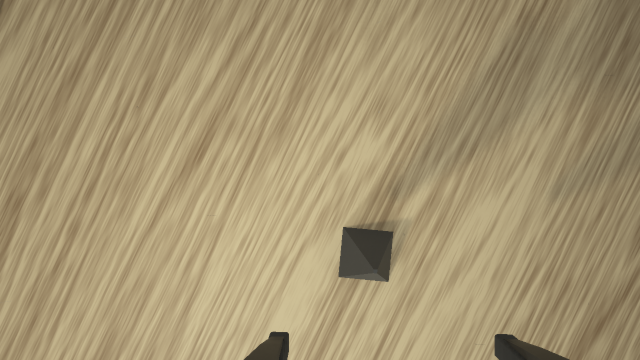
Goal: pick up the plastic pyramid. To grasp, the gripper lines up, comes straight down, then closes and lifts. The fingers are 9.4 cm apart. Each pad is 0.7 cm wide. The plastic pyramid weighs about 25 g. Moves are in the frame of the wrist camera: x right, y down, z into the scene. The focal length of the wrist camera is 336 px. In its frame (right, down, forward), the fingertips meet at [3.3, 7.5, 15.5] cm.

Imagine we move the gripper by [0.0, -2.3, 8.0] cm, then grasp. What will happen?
It's held firmly, and lifts cleanly.

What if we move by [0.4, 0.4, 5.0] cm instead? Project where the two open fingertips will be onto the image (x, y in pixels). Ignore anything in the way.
[302, 308] and [457, 310]
